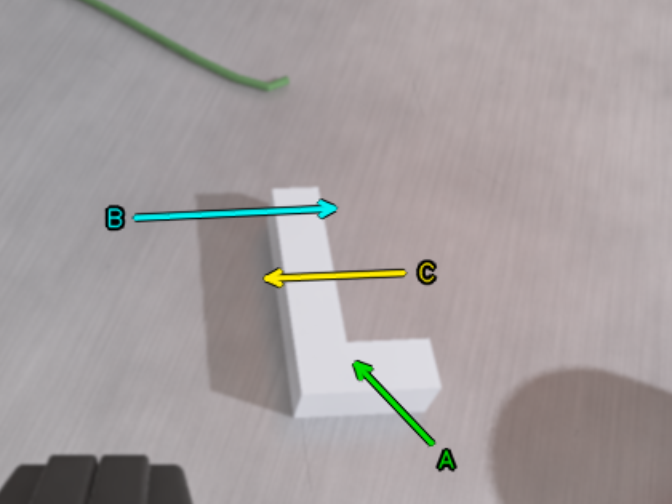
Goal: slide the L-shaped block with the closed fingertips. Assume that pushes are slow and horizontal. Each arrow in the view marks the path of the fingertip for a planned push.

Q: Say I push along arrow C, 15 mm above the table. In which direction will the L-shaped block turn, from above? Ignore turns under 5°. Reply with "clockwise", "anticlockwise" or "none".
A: anticlockwise

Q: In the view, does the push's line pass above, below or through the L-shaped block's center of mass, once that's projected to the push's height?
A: Above it

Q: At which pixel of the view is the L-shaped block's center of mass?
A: (325, 316)

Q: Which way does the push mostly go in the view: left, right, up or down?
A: left

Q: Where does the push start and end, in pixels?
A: From (403, 273) to (267, 278)
